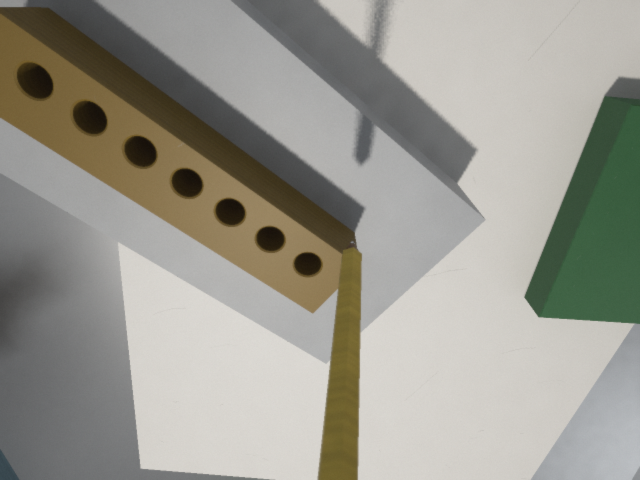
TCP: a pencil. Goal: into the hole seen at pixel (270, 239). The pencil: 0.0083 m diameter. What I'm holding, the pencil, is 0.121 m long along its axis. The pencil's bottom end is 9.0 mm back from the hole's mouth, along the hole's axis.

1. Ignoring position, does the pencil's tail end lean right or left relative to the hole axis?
left
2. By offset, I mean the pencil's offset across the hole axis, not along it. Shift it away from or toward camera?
Away
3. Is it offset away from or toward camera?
Toward
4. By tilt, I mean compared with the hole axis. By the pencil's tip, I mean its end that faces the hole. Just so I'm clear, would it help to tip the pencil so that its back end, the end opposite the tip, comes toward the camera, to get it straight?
No
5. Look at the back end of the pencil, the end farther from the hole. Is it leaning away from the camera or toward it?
Toward it
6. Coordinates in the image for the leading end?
[352, 242]
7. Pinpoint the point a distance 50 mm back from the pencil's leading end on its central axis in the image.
[347, 316]
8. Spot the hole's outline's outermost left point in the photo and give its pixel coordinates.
[256, 239]
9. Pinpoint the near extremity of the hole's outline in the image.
[270, 227]
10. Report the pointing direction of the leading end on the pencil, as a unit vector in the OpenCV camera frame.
[0.09, -0.45, 0.89]
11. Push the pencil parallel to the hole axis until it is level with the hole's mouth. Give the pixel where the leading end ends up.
[350, 231]
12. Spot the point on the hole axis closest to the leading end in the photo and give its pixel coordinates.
[268, 250]
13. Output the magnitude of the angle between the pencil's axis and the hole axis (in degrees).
6°
